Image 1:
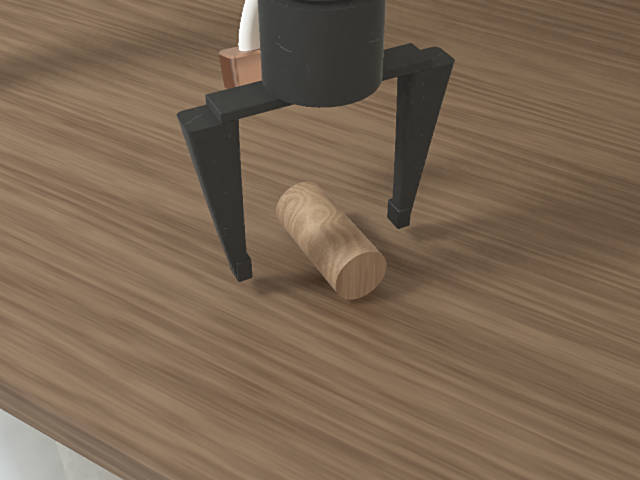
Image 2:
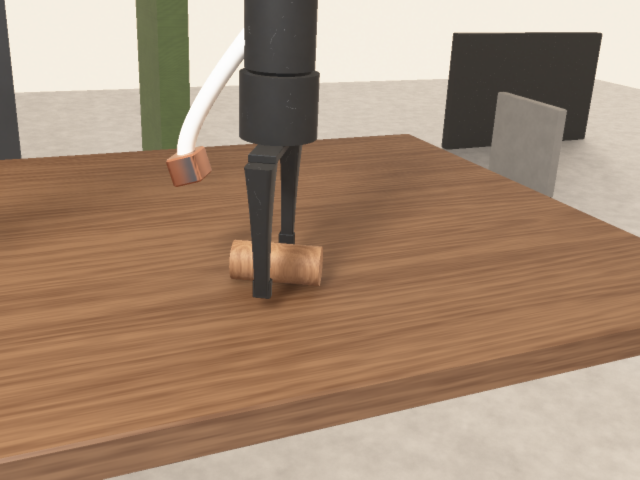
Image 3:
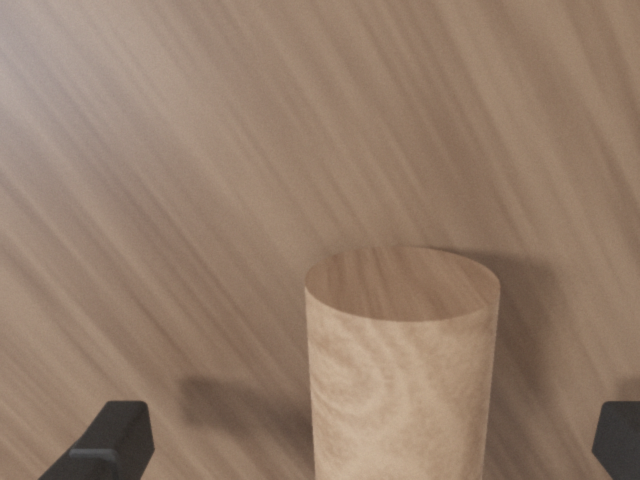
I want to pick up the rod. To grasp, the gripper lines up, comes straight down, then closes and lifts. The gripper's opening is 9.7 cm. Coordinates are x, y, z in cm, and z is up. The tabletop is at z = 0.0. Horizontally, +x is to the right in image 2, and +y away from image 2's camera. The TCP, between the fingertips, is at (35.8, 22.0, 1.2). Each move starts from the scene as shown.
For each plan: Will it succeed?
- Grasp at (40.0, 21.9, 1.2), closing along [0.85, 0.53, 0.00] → No.
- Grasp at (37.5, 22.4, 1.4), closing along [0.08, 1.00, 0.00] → Yes.
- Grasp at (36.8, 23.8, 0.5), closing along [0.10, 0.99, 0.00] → Yes.
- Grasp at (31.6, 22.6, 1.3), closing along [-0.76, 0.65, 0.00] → No.
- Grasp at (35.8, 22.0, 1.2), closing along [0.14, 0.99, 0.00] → Yes.
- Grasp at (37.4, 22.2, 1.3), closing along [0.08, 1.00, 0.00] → Yes.
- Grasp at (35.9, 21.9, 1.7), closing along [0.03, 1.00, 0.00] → Yes.
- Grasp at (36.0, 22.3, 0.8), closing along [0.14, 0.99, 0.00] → Yes.
